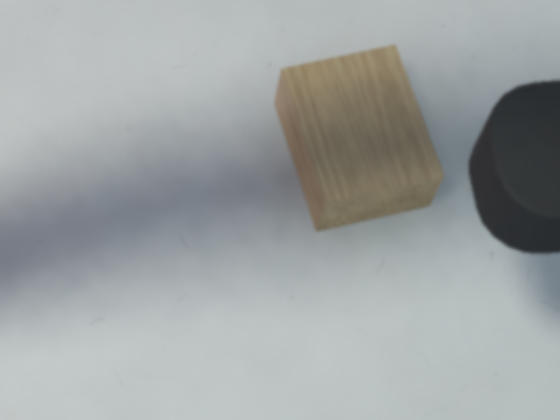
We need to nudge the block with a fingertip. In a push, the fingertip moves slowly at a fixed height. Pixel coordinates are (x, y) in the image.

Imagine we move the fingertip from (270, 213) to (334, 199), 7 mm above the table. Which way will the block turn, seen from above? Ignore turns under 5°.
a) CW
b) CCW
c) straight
b
